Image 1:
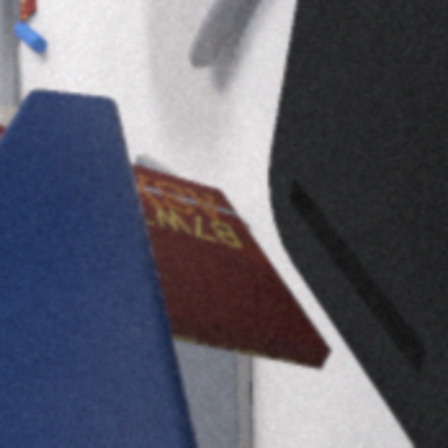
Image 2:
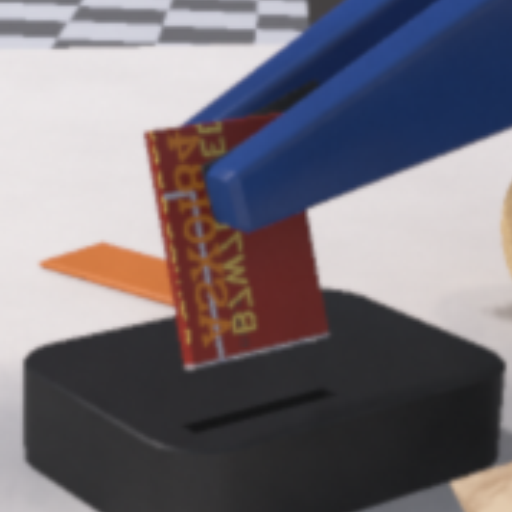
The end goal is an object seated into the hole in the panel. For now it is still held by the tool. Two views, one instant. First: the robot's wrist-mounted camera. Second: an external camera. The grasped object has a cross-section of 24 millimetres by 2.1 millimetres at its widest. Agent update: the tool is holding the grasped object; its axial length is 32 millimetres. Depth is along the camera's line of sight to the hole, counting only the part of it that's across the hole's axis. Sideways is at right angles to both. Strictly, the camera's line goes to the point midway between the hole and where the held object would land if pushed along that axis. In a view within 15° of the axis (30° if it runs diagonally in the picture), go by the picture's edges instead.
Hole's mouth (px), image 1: [348, 263]
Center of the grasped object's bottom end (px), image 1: [266, 268]
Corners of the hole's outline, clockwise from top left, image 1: [293, 176], [426, 347], [419, 377], [289, 200]
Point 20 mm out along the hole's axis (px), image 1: [172, 283]
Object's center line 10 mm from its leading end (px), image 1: [188, 248]
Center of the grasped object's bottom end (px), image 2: [259, 352]
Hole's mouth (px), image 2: [261, 409]
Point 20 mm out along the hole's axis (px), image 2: [266, 273]
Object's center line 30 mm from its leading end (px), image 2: [221, 136]
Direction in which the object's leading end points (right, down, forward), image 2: [0.17, 0.98, 0.05]
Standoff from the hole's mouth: 9.0 mm
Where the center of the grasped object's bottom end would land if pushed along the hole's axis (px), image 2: [257, 412]
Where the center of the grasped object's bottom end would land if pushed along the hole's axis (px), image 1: [341, 259]
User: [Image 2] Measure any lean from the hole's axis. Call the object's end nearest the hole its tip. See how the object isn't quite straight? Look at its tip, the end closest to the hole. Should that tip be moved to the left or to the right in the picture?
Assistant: Left
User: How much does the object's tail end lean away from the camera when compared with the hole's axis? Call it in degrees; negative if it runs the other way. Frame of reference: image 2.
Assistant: 16
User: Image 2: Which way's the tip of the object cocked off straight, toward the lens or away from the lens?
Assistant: Toward
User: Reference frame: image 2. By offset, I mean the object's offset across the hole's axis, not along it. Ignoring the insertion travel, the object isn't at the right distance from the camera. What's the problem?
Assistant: It's too close to the camera.
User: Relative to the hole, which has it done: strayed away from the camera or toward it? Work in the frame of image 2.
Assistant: toward
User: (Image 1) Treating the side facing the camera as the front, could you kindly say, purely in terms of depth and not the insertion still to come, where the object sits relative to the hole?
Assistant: Behind it
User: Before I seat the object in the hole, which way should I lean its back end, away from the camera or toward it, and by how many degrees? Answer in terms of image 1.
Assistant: Away from the camera, by 14 degrees.
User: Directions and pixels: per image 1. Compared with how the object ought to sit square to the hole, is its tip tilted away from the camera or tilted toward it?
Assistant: Away from the camera
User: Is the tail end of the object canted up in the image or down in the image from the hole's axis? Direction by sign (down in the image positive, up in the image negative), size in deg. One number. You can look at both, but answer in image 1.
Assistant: -14
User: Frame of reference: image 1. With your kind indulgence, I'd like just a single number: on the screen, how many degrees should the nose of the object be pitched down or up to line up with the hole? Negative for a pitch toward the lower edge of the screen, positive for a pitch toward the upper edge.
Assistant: +14°
